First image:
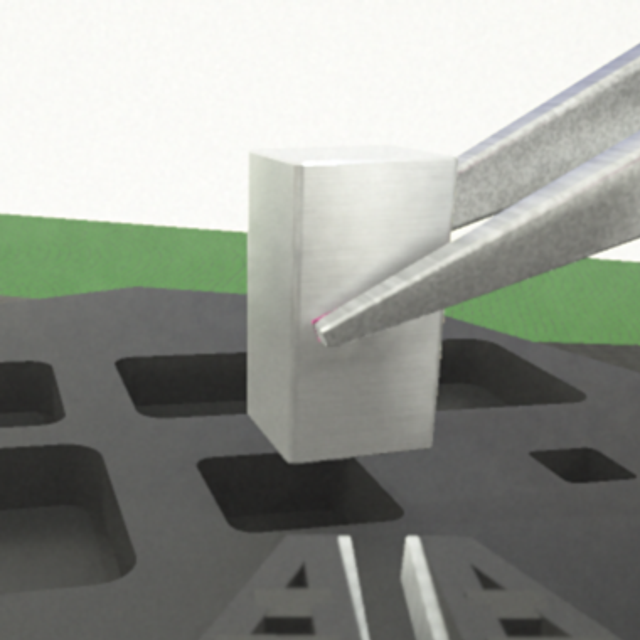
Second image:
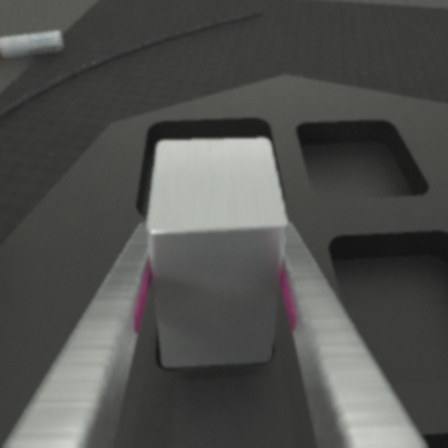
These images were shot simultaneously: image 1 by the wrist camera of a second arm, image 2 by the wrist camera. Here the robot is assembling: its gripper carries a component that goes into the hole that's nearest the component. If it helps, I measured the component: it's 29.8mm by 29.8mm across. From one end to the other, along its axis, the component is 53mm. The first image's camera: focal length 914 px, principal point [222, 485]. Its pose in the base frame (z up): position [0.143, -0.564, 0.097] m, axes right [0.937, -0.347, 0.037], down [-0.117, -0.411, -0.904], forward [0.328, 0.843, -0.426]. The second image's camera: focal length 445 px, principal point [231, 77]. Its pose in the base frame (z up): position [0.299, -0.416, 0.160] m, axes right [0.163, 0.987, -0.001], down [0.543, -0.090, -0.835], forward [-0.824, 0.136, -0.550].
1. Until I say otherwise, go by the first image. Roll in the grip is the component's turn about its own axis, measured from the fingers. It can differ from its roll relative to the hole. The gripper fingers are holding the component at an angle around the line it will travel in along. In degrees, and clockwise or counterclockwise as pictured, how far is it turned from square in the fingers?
2 degrees, counterclockwise
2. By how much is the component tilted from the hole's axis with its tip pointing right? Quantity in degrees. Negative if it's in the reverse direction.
3
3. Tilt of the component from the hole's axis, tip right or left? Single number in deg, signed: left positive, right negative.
-3
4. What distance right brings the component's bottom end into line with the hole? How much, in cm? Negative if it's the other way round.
-0.71
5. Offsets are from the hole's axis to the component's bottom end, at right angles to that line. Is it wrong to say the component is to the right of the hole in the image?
No
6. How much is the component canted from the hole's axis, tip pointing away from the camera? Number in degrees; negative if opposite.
0
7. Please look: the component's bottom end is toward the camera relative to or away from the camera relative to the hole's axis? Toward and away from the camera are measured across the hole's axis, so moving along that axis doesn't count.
Away
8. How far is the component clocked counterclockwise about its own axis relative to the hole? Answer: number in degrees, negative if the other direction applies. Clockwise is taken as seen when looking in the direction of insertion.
0
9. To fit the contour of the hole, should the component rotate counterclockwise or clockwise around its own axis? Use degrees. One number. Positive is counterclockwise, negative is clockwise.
0
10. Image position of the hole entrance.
[295, 486]
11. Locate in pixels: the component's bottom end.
[335, 429]
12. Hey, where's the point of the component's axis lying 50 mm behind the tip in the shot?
[346, 172]
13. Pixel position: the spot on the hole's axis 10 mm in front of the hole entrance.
[299, 442]
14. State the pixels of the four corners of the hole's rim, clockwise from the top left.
[191, 458], [345, 447], [412, 519], [233, 535]
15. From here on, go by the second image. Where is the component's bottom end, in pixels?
[215, 311]
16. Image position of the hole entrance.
[214, 308]
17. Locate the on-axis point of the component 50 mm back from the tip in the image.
[215, 189]
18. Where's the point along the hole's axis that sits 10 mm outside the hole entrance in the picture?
[213, 290]
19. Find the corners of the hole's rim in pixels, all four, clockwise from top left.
[162, 261], [262, 256], [276, 364], [153, 372]
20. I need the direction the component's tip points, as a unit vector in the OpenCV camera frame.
[-0.02, 0.86, 0.51]
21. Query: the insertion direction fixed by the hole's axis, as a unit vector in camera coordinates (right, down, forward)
[0.00, 0.84, 0.55]
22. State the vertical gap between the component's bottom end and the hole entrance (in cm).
1.20 cm
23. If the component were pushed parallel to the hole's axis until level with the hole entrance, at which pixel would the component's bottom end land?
[216, 332]
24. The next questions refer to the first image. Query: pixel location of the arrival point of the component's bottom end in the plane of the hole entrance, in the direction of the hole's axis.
[330, 483]
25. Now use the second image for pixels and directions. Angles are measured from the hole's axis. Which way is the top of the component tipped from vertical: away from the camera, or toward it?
away
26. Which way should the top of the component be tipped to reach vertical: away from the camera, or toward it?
toward
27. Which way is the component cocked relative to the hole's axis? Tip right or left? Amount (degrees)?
Left, 1 deg
